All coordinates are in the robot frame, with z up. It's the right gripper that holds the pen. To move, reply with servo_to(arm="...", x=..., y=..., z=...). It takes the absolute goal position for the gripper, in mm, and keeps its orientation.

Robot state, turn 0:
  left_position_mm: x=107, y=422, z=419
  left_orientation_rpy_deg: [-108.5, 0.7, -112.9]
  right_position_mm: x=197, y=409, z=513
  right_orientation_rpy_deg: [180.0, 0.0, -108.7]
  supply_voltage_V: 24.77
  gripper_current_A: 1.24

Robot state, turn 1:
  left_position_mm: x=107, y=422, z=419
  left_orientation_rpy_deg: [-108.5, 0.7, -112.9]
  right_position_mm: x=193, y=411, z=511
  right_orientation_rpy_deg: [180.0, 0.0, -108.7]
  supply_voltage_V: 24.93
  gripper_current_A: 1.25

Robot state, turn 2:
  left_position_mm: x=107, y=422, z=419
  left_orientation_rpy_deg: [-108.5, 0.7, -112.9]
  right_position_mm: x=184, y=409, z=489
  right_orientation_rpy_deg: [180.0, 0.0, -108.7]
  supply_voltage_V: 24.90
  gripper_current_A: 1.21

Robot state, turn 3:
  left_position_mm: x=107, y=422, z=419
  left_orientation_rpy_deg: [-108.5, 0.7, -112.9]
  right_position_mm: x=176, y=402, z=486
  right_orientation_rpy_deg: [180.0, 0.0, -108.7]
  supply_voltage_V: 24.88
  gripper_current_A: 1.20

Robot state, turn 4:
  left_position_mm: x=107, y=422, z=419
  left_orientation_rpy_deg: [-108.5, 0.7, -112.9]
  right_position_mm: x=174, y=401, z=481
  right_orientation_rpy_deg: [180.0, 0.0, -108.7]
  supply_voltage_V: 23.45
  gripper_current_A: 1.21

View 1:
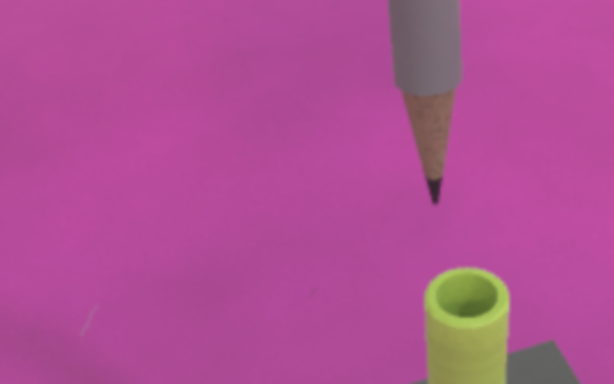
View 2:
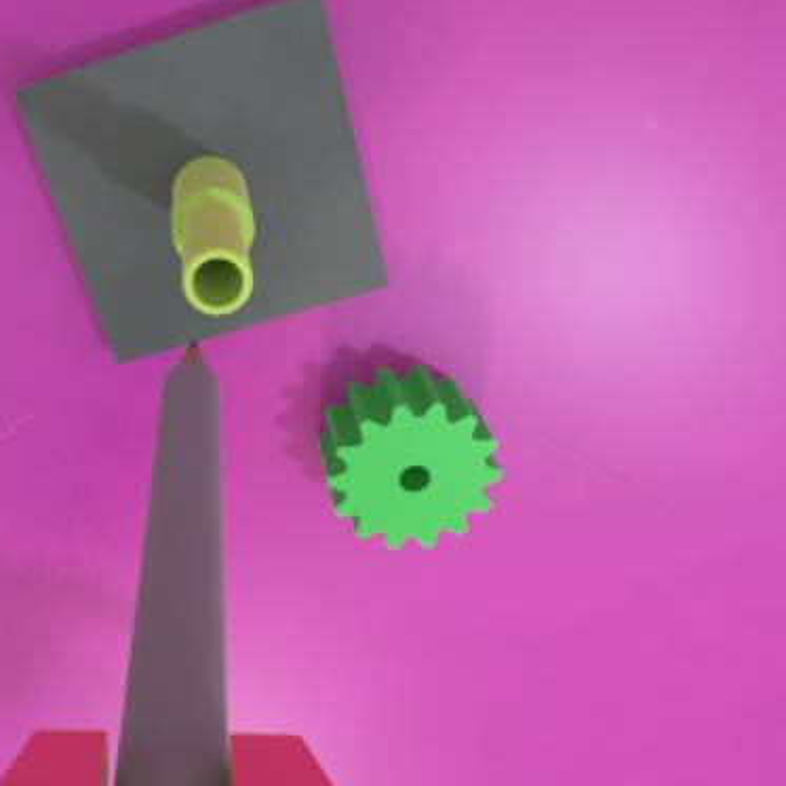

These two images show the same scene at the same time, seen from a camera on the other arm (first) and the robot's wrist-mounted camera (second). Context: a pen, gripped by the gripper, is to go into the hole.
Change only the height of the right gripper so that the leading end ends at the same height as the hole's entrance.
servo_to(arm="right", x=174, y=401, z=463)
